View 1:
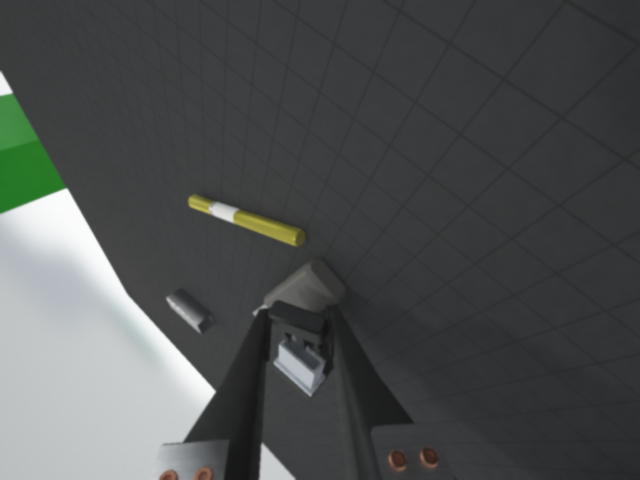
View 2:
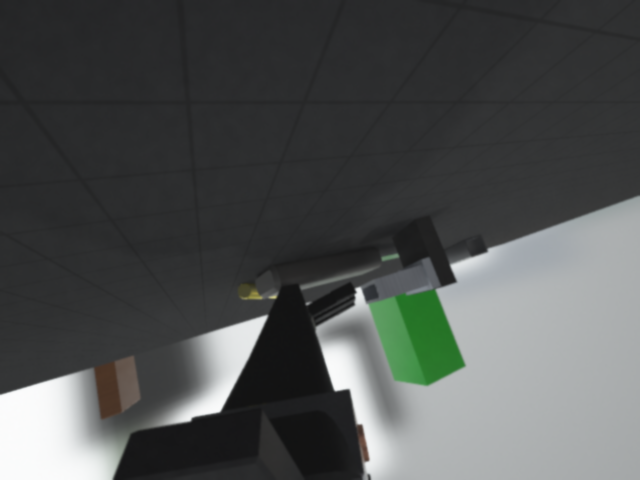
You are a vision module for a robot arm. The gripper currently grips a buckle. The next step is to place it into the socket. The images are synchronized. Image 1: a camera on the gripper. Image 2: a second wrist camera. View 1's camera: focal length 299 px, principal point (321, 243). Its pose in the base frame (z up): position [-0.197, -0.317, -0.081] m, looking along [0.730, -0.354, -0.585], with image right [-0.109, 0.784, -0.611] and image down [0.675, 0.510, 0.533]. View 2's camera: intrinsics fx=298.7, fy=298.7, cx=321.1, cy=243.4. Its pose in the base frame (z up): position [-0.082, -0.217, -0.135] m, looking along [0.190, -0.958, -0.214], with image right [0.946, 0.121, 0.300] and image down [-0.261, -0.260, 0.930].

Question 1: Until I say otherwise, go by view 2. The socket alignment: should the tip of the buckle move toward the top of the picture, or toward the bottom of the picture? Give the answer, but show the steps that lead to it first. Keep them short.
Tip at (353, 294), socket at (369, 292)
Gap along the axis ≈ 7.5 mm
Pushed straight in, it lands at (368, 289)
Its miss has a component of 4.0 px toward the top of the picture
Scale that way ≈ 2.2 px/mm
Offset = 4.0 / 2.2 = 1.8 mm
=> Down
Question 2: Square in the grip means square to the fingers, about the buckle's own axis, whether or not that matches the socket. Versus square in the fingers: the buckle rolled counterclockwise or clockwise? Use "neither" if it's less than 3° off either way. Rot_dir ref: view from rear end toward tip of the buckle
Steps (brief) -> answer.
Across its tip, its midline runs from (350, 288) to (356, 299)
Square in the fingers, that would run from (350, 290) to (356, 297)
So it's rolled about 25° clockwise
=> Clockwise
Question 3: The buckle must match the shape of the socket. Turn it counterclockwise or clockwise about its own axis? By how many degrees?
17° clockwise
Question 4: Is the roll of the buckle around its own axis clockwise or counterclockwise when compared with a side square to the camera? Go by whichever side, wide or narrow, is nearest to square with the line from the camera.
Counterclockwise
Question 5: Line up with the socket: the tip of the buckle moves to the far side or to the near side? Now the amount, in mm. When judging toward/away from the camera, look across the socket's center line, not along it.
0.6 mm to the near side
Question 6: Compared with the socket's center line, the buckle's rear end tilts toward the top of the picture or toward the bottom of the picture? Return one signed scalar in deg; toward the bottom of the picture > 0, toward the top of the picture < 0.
+11
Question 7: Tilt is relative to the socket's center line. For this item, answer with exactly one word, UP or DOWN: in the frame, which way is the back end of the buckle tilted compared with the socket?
DOWN
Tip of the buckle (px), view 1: (304, 343)
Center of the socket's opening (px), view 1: (301, 352)
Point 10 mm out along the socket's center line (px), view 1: (303, 344)
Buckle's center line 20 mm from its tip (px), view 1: (300, 329)
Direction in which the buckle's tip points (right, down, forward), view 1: [0.04, 0.59, 0.81]
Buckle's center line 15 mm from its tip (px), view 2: (324, 309)
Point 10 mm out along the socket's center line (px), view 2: (349, 299)
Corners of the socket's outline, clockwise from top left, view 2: (361, 288), (374, 282), (379, 297), (365, 301)
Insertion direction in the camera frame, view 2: [0.95, -0.26, 0.19]
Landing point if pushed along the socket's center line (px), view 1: (303, 349)
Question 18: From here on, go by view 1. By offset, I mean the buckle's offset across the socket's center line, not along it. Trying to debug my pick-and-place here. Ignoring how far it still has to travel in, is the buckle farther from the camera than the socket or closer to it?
Farther
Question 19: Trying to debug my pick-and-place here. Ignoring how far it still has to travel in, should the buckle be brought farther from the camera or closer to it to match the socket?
Closer
